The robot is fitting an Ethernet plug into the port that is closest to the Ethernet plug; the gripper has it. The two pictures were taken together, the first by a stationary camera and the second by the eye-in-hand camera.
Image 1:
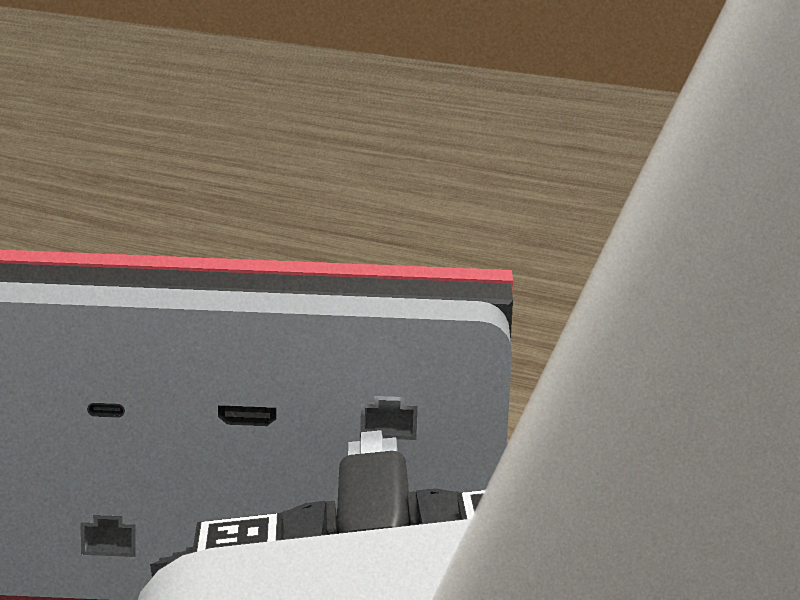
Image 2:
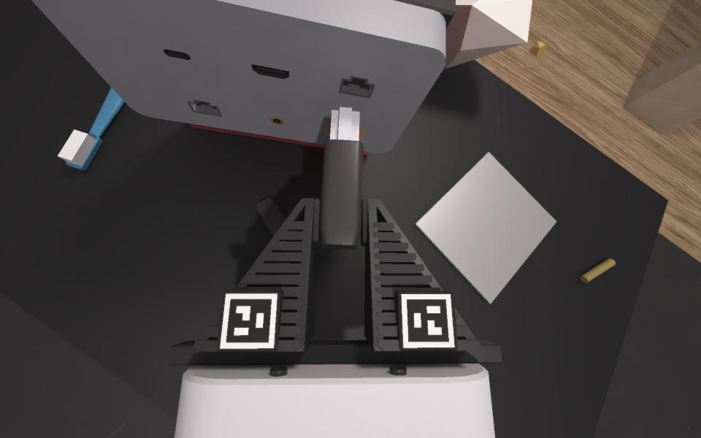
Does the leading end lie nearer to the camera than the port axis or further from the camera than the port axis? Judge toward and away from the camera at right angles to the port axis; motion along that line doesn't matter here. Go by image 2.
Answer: Further

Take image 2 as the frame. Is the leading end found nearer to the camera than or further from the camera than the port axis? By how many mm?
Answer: 3.4 mm further

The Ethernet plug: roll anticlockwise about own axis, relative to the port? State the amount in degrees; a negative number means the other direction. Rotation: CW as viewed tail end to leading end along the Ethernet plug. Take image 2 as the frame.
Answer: +8

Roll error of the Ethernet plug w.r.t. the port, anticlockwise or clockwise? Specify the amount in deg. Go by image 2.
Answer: 8° anticlockwise

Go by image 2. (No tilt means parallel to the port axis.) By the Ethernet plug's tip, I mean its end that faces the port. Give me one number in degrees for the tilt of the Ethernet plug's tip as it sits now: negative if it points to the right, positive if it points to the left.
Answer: +2°

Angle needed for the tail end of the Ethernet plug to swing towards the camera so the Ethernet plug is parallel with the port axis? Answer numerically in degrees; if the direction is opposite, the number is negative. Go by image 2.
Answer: 0
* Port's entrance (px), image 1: [388, 421]
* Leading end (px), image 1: [373, 452]
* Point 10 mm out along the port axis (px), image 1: [387, 436]
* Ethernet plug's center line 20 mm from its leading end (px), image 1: [373, 483]
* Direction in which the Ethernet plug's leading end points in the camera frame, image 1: [-0.01, -0.28, 0.96]
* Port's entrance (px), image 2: [356, 88]
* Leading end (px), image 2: [345, 115]
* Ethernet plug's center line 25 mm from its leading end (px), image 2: [343, 169]
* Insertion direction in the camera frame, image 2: [0.08, -0.96, 0.25]
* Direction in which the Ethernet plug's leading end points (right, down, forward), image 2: [0.03, -0.97, 0.26]
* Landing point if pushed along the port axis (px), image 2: [347, 93]
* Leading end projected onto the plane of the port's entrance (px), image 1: [375, 435]

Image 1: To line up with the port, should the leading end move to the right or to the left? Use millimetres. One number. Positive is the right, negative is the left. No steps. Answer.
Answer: +3.0

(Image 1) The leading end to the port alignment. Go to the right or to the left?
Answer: Right
